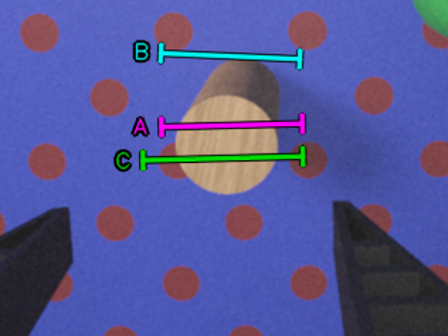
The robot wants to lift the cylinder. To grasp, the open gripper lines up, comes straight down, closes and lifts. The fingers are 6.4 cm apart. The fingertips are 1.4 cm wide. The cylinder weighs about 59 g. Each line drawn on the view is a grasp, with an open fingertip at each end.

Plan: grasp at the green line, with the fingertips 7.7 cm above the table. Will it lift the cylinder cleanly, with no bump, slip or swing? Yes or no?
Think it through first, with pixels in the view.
Open fingertips: [143, 160] and [302, 156]
Way in: clear.
Between the pads: nothing. They close 0.4 cm short of it.
Answer: No
